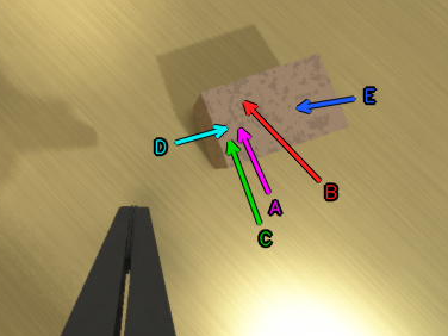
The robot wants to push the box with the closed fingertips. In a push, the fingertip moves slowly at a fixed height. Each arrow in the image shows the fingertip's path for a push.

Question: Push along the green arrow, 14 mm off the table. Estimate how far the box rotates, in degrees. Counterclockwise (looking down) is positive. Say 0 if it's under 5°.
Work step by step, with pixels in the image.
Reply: The push goes from (259, 223) to (230, 142).
In the image, it goes mostly up.
The center of mass is at (261, 116). Projected to the push's height, it's at (257, 118).
The push's line passes left of the center of mass.
Pushing up, left of the center of mass, turns it clockwise.
Answer: -19
